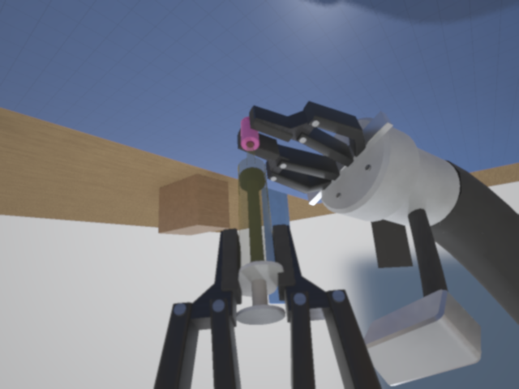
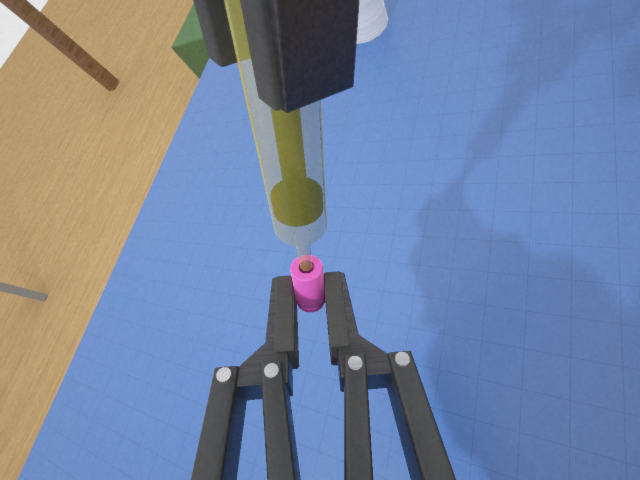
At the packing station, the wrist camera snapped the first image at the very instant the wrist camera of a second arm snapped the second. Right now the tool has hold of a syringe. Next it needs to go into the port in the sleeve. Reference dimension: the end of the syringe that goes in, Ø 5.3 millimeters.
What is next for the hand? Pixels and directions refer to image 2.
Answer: It's lined up and straight, so guide it straight in.
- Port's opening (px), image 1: [250, 144]
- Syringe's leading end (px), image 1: [250, 144]
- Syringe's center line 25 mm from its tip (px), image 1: [251, 171]
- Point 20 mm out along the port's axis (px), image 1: [251, 165]
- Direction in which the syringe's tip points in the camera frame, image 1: [-0.06, -0.76, 0.65]
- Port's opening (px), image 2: [306, 266]
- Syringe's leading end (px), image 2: [306, 266]
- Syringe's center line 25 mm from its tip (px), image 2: [299, 218]
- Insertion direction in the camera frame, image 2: [0.05, 0.65, 0.76]
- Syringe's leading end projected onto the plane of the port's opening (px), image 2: [306, 266]
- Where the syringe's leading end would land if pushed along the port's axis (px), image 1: [250, 144]
